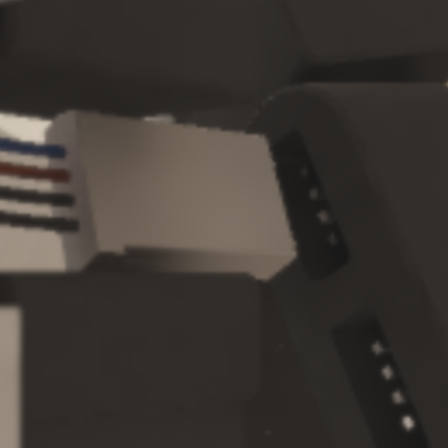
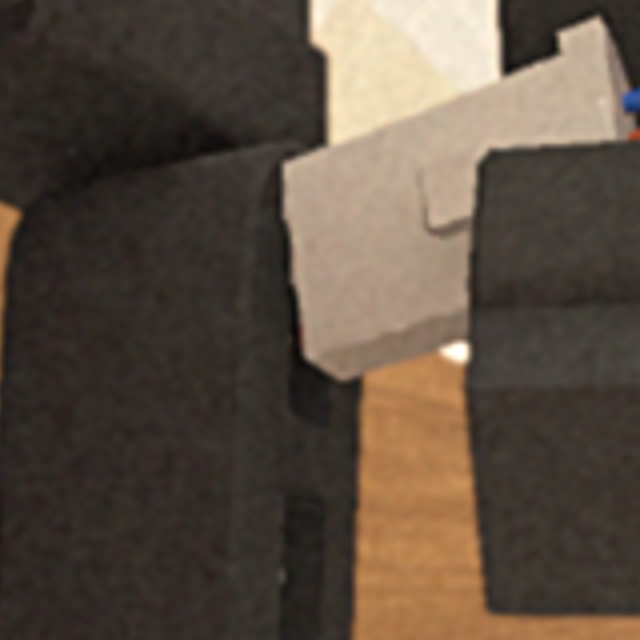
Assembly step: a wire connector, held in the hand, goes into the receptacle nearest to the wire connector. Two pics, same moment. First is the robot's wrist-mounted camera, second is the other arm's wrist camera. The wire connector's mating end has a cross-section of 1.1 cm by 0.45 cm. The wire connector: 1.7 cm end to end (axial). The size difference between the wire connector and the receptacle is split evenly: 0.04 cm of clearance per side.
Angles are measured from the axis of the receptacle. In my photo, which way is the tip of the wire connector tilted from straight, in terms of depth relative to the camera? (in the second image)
Toward the camera
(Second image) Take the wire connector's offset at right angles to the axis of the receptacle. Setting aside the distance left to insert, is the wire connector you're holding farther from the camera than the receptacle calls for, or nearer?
Nearer
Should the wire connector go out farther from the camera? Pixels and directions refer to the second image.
Yes
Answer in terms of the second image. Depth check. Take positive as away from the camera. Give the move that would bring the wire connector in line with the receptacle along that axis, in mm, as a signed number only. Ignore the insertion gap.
+2.0
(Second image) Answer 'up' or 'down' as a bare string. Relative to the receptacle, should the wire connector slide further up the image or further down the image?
down
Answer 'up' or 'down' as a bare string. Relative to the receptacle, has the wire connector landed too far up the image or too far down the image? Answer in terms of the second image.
up
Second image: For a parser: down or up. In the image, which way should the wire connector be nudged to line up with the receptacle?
down
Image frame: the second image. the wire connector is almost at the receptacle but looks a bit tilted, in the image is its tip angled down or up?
its tip is angled down.
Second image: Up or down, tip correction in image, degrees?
Up 9°
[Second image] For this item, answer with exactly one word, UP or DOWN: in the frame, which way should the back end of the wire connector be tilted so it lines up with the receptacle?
DOWN
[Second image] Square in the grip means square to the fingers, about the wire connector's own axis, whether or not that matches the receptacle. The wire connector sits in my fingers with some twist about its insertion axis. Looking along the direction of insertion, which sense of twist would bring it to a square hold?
Clockwise
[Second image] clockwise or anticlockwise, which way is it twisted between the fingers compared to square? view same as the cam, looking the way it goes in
anticlockwise
